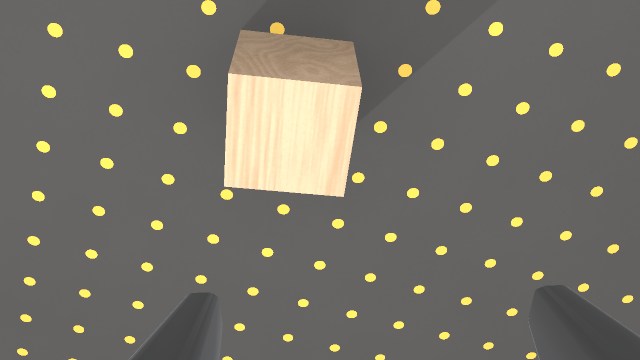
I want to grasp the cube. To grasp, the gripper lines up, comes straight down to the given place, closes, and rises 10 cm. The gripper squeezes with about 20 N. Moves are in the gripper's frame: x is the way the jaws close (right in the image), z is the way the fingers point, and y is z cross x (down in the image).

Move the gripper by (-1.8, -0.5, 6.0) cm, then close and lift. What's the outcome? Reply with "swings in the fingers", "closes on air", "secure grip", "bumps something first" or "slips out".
secure grip
